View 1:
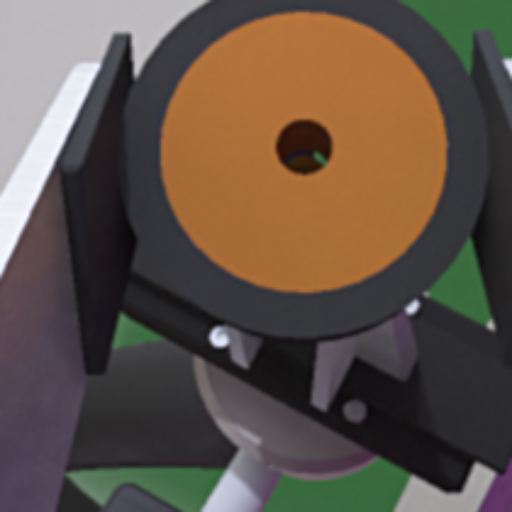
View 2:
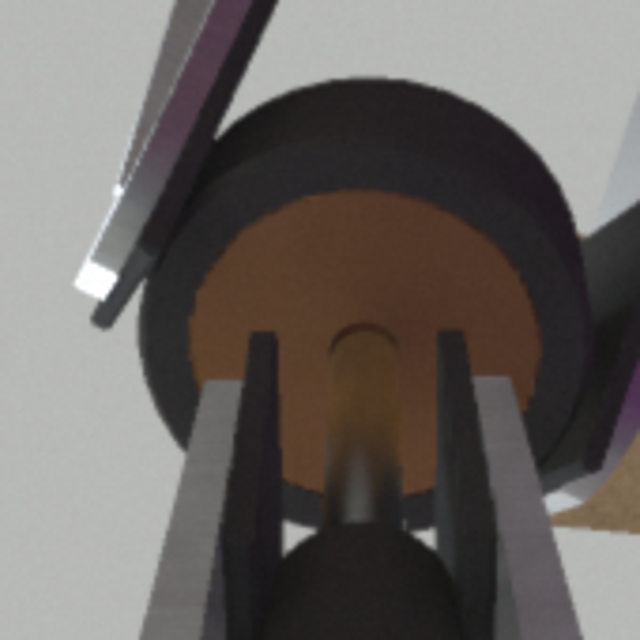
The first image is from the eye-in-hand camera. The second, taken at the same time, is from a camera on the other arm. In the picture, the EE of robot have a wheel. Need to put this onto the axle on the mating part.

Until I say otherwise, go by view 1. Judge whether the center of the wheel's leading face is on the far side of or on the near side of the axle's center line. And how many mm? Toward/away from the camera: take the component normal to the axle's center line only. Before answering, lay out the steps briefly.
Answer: View 1: leading end at (304, 174), axle at (304, 178)
View 2: leading end at (364, 353), axle at (364, 362)
Let g be the gap along the axis, d the offset away from view 1's camera, and s the offset to the right in view 1
s ≈ 0.0 mm
In view 1 it looks 0.5 mm out along the axis: 0.28 g + 0.96 d = 0.5
In view 2 it looks 0.8 mm out along the axis: 0.41 g - 0.81 d - 0.42 s = 0.8
Solving: g = 1.9 mm, d = 0.0 mm
Answer: 0.0 mm
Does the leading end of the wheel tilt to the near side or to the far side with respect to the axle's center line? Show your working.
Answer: If it were straight, the wheel would be seen about 17° from end-on
It's seen about 11° from end-on
Its tail end leans 17 - 11 = 6° to the near side, so its leading end points to the far side
Answer: far side
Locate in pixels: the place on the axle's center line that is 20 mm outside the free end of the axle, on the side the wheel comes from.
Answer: (304, 123)
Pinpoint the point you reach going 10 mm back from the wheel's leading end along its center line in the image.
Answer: (304, 156)
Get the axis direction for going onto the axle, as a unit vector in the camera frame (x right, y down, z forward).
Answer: [-0.03, 0.38, 0.93]
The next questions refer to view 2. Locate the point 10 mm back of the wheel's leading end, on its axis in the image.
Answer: (370, 300)
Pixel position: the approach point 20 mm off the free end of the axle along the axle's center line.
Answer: (365, 275)
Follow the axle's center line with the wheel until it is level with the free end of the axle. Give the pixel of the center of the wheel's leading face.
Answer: (364, 362)
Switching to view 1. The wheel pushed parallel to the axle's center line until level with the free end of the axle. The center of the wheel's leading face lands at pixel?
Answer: (304, 178)
